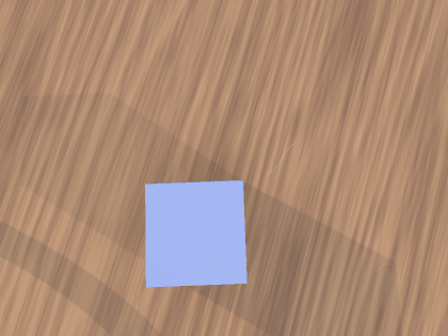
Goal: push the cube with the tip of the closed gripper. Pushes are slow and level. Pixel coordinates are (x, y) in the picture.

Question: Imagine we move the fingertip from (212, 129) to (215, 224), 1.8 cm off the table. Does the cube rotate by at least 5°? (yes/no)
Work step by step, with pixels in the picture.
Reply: In the picture, it goes mostly down.
The center of mass is at (198, 228).
The push's line passes right of the center of mass.
Pushing down, right of the center of mass, turns it clockwise.
Answer: yes
